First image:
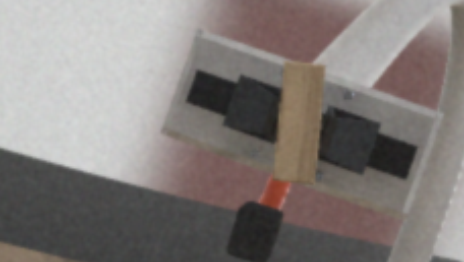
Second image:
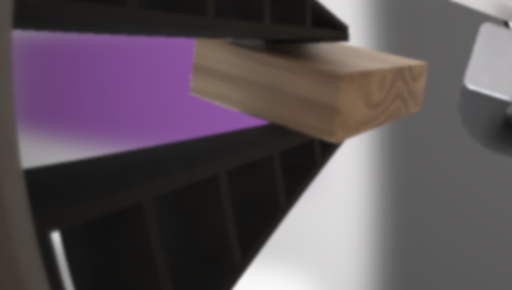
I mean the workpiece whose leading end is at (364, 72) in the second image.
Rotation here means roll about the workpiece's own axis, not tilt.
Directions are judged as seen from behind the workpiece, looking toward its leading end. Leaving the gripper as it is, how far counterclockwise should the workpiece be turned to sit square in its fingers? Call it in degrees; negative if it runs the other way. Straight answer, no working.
14
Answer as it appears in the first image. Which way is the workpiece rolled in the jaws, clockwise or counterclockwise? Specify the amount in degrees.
14° counterclockwise
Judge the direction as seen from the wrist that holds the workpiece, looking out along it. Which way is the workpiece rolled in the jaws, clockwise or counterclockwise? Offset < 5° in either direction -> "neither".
clockwise
